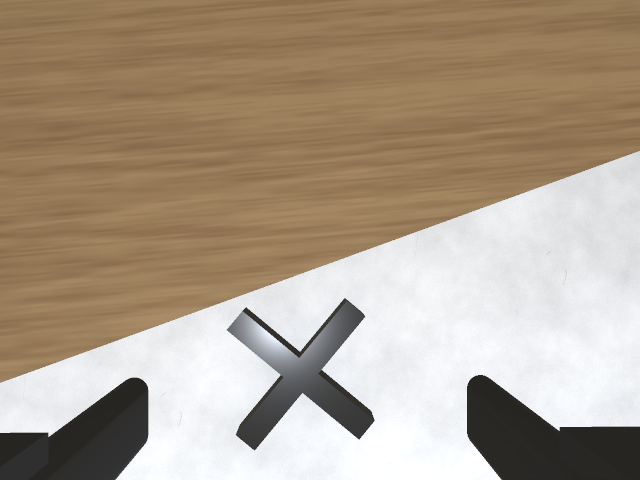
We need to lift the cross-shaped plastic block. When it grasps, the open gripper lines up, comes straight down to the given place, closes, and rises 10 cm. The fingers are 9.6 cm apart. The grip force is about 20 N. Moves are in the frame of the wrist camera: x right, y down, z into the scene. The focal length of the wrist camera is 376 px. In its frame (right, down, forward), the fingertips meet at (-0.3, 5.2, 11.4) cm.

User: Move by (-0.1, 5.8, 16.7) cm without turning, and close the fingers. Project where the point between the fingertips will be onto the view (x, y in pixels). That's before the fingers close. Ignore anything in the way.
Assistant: (313, 387)

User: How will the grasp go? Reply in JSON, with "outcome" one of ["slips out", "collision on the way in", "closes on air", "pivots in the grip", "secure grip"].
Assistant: {"outcome": "secure grip"}

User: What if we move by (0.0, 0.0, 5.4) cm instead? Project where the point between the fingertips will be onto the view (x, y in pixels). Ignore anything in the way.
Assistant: (312, 355)

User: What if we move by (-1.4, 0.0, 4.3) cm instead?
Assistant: (279, 363)

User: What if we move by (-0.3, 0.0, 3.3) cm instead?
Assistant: (303, 372)

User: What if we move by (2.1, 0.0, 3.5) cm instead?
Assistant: (363, 370)

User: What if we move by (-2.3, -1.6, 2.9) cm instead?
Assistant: (251, 333)

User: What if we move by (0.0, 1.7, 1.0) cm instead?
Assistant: (310, 449)

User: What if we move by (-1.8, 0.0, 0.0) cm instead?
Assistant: (250, 410)
